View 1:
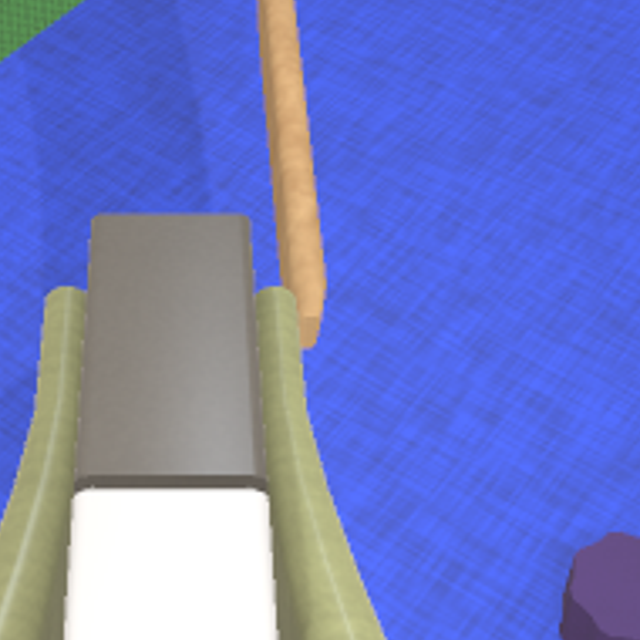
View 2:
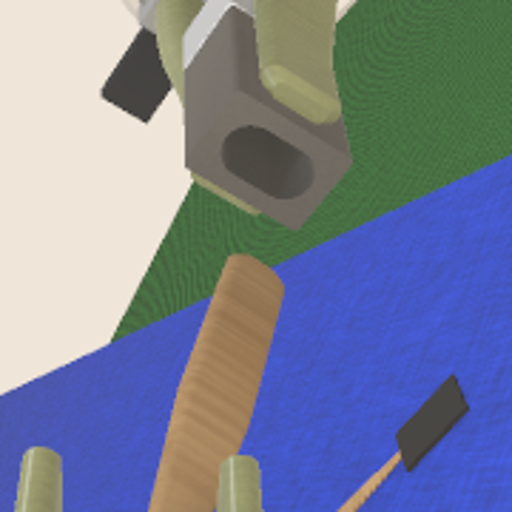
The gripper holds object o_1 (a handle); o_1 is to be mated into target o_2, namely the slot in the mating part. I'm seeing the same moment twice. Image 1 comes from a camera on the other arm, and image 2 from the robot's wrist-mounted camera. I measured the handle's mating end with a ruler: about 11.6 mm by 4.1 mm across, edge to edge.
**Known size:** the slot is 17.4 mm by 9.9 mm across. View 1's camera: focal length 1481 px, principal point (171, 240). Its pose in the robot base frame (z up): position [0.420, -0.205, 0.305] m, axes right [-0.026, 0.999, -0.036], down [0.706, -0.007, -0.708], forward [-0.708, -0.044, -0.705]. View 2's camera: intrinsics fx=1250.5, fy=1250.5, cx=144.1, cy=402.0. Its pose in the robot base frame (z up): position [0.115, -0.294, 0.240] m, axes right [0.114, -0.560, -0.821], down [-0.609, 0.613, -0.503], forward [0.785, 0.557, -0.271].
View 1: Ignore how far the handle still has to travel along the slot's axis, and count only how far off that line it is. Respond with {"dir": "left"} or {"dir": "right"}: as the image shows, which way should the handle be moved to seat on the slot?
{"dir": "left"}
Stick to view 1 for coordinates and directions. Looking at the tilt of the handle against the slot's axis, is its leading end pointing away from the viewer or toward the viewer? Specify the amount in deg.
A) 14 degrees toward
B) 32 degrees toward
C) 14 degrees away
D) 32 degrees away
C
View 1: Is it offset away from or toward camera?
Away
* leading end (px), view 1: (308, 332)
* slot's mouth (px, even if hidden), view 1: (170, 299)
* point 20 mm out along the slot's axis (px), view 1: (170, 188)
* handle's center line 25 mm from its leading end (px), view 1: (291, 166)
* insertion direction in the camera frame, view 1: [0.00, 0.64, -0.77]
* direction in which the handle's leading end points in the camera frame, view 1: [0.03, 0.80, -0.60]
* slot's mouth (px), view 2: (268, 163)
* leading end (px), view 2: (258, 267)
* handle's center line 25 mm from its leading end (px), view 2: (237, 331)
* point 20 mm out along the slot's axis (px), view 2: (274, 224)
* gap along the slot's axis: 4 mm
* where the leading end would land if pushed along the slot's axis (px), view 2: (257, 254)
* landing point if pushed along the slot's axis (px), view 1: (310, 358)
